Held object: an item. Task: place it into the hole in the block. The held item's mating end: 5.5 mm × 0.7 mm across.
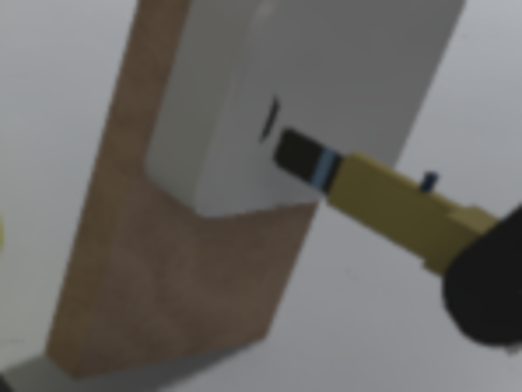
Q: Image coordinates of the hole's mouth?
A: (270, 120)
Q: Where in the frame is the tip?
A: (278, 142)
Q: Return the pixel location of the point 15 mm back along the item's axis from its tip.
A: (377, 197)
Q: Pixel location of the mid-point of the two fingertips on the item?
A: (504, 305)
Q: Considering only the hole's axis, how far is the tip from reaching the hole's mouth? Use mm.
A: 7.3 mm
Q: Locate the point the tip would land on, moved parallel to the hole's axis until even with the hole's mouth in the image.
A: (239, 120)
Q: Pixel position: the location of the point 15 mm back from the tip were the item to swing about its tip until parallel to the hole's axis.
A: (370, 194)
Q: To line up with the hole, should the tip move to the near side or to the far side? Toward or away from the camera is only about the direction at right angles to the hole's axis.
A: Far side
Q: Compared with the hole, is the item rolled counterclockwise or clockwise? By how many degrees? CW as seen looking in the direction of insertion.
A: Can't tell exactly from this view: probably between 14 deg clockwise and 18 deg counterclockwise. A closer look or another angle would help.
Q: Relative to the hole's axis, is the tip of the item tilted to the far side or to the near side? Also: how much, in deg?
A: 6 deg to the near side
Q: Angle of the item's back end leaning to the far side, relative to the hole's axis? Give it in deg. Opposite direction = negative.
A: 6
